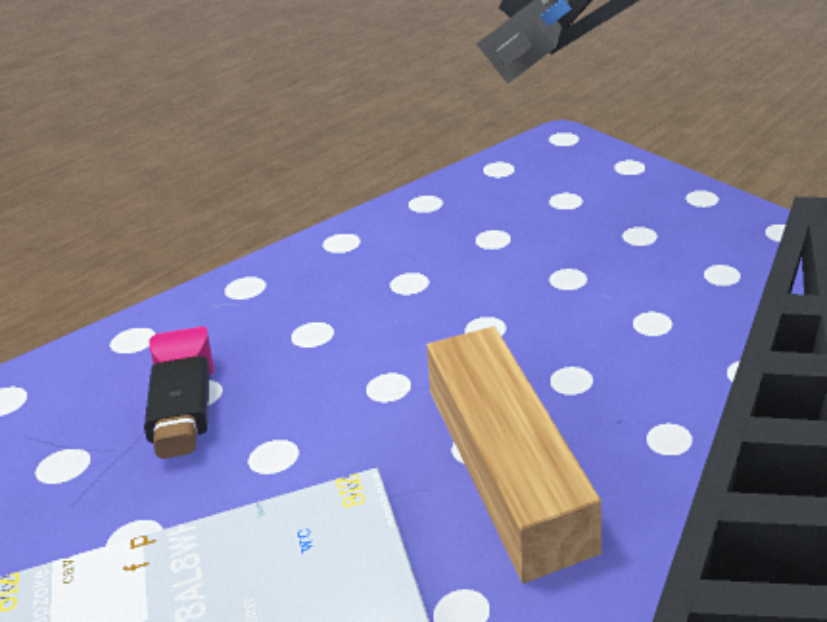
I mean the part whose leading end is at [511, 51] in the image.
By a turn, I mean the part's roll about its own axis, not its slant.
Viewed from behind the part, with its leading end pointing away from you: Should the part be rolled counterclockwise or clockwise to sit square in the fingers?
Clockwise

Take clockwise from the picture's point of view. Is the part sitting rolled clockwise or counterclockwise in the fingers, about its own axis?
Clockwise
